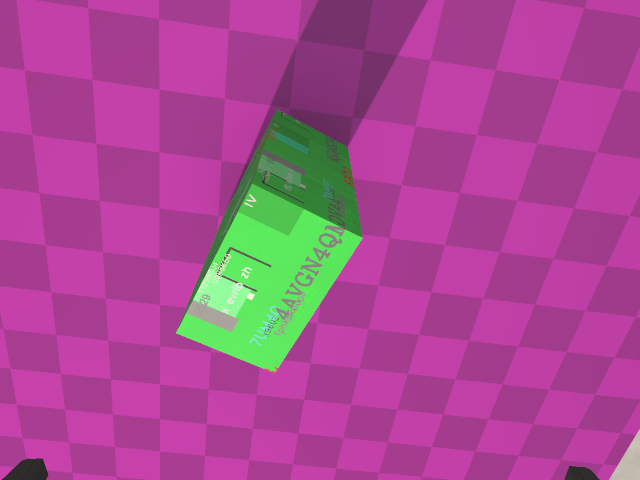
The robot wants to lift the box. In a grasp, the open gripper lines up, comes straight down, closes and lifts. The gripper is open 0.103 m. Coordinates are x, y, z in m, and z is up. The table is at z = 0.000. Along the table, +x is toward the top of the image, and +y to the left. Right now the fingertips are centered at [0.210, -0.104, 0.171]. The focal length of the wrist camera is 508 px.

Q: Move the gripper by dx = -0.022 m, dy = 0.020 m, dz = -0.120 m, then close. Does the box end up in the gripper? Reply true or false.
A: true

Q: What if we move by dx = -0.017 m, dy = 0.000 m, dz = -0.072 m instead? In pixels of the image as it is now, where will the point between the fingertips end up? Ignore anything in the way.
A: [312, 321]

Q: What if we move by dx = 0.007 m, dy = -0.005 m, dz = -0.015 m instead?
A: [332, 389]
